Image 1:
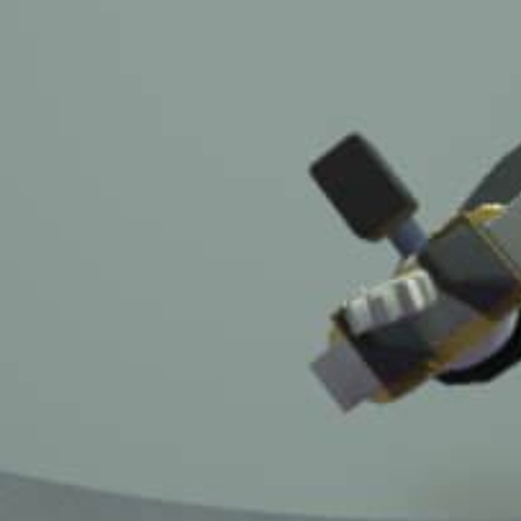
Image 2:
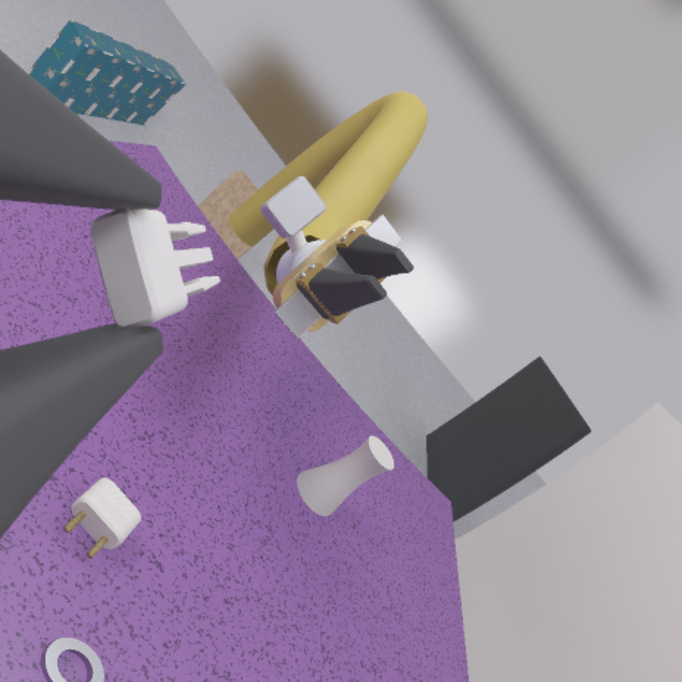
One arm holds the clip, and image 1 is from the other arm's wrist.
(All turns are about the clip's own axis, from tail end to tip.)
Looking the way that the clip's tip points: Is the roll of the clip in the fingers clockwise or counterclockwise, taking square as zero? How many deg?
17° counterclockwise
